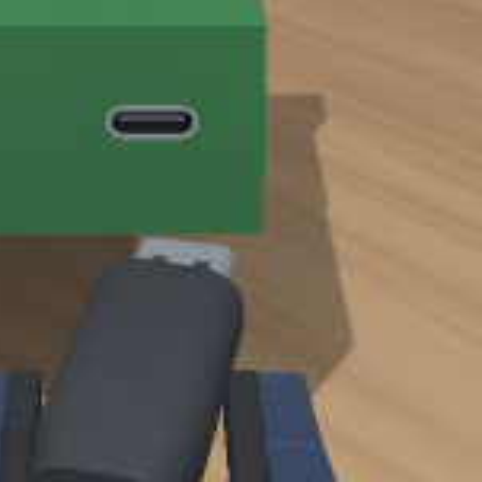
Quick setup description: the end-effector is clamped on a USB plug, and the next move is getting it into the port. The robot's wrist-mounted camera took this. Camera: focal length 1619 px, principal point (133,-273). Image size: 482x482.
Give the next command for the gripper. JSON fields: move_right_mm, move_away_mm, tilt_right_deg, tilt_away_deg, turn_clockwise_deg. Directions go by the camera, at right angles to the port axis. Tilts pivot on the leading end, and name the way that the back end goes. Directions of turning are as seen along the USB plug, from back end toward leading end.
{"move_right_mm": -2.8, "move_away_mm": 3.5, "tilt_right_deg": 13, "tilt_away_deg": -2, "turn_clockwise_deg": 0}

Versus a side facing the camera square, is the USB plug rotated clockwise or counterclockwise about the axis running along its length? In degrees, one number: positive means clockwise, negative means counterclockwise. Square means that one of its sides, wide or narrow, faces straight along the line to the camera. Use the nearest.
-16

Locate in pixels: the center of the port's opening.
(152,122)

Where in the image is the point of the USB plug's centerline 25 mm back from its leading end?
(117,455)

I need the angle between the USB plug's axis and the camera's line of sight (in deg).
35 degrees

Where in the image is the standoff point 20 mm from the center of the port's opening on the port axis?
(155,225)

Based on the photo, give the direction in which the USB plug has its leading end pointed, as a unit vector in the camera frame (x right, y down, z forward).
[0.23, -0.27, 0.94]

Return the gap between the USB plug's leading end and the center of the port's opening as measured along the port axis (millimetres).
30.3 mm

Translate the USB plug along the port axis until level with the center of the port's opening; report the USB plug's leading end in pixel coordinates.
(178,89)

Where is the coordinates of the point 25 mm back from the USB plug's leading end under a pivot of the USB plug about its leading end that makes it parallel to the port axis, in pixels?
(199,451)
